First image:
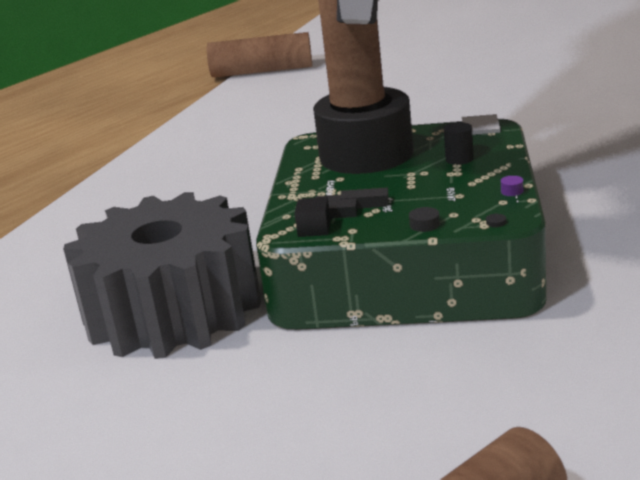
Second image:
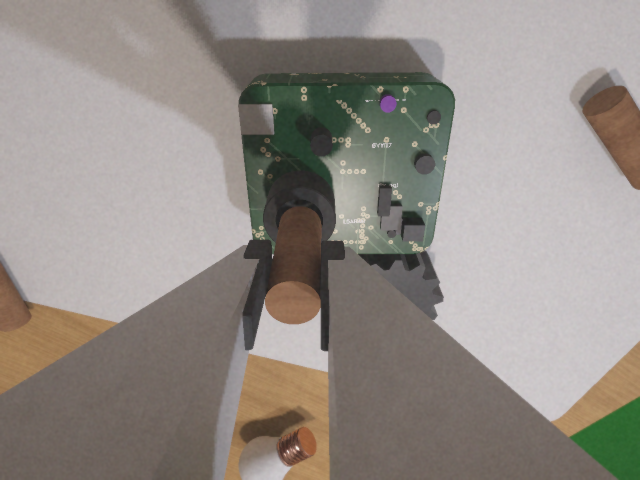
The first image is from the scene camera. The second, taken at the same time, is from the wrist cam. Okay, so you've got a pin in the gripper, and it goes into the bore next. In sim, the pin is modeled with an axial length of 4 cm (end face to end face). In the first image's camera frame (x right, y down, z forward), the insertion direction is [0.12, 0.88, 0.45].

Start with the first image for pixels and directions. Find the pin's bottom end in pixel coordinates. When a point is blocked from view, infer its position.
(357, 97)
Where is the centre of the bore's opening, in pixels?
(361, 101)
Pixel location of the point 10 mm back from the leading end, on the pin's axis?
(353, 59)
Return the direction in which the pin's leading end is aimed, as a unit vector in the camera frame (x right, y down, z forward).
[0.12, 0.88, 0.45]
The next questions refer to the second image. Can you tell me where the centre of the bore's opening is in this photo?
(299, 220)
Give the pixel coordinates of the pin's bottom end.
(300, 225)
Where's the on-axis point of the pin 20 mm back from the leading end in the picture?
(297, 258)
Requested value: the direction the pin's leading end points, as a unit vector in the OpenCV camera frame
[0.01, -0.52, 0.85]
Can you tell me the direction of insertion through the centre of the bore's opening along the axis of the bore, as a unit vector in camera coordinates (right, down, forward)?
[0.01, -0.52, 0.85]
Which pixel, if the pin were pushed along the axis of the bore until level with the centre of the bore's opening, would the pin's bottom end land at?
(300, 223)
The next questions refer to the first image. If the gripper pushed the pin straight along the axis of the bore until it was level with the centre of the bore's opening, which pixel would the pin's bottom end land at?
(357, 102)
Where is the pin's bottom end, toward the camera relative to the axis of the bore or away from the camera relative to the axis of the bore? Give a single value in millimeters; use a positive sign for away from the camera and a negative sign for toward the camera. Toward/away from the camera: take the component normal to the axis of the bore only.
-0.3
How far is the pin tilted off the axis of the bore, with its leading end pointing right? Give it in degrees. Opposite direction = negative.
0
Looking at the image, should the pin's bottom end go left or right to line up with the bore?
right
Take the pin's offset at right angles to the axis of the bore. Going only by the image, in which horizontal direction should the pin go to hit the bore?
Rightward
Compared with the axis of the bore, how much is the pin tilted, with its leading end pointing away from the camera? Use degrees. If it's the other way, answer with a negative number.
0
